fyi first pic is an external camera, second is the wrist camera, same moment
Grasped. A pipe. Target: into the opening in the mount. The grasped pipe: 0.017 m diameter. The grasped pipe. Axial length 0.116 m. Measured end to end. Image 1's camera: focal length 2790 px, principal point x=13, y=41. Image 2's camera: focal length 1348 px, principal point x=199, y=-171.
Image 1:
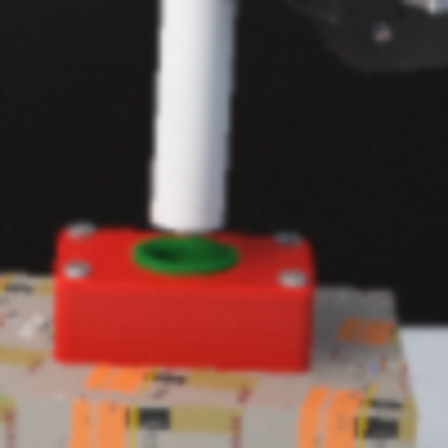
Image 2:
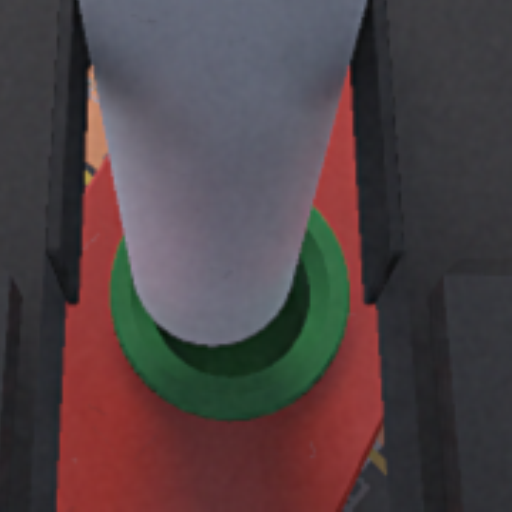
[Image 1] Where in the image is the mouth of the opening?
x=185, y=250
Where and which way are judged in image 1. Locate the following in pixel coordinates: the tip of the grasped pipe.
x=187, y=220
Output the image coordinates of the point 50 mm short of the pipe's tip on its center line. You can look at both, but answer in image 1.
x=198, y=21
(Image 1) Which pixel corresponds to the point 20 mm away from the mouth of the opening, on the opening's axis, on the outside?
x=188, y=173
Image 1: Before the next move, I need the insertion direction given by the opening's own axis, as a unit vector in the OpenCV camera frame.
[-0.02, 0.97, 0.24]
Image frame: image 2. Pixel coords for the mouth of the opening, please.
x=229, y=287
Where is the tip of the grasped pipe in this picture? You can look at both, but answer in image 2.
x=212, y=259
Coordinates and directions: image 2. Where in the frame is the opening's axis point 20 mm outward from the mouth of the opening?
x=232, y=239
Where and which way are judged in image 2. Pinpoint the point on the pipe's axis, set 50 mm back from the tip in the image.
x=217, y=98
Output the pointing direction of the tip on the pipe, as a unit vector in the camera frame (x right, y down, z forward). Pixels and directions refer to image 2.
[0.00, 0.51, 0.86]
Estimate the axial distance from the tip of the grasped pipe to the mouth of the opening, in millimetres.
8.5 mm
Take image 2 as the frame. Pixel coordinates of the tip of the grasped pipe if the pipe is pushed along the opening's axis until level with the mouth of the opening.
x=212, y=278
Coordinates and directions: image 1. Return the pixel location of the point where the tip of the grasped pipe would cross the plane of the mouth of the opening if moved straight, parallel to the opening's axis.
x=186, y=253
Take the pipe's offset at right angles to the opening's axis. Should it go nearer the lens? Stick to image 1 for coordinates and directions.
No
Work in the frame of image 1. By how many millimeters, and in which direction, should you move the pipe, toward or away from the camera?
2.1 mm away from the camera
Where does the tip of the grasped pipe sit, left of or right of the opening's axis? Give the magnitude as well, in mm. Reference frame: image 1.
right, 0.2 mm
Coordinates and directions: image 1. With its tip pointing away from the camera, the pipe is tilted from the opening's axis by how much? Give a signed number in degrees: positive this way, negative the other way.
-1
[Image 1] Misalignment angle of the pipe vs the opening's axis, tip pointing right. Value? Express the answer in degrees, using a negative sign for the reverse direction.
-1
